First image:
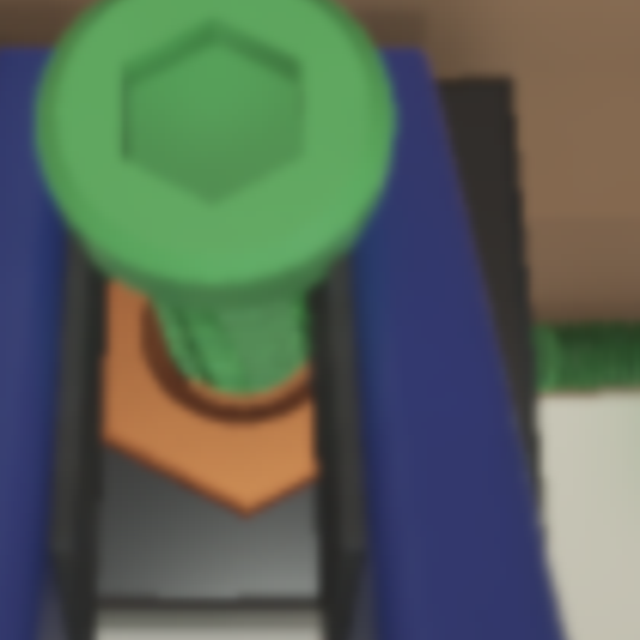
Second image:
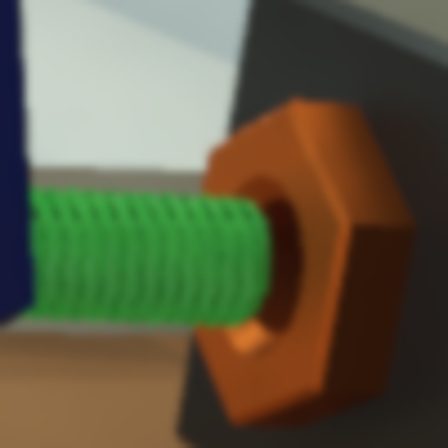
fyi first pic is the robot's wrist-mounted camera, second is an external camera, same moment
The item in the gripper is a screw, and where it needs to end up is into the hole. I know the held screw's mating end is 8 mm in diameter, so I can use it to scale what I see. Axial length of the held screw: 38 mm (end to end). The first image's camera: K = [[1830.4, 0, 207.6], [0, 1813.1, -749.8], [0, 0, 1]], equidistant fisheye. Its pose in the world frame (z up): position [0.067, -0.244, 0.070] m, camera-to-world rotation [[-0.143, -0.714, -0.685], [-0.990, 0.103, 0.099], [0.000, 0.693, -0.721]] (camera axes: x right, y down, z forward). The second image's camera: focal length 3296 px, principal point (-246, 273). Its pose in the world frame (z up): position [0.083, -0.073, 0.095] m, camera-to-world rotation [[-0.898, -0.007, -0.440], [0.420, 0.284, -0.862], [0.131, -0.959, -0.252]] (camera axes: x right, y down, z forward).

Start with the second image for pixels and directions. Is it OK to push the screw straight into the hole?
Yes. It's lined up and straight, so guide it straight in.
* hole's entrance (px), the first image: (242, 329)
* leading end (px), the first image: (242, 328)
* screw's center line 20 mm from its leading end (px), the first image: (229, 236)
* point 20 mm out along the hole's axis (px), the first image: (229, 238)
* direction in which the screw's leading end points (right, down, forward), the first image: [0.04, 0.72, 0.69]
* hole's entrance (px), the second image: (257, 265)
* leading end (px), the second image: (241, 262)
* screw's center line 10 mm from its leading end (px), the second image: (92, 256)
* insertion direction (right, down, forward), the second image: [0.94, 0.04, 0.35]
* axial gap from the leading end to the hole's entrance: 1.1 mm
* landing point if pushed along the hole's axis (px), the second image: (258, 263)
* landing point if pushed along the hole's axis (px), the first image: (242, 332)
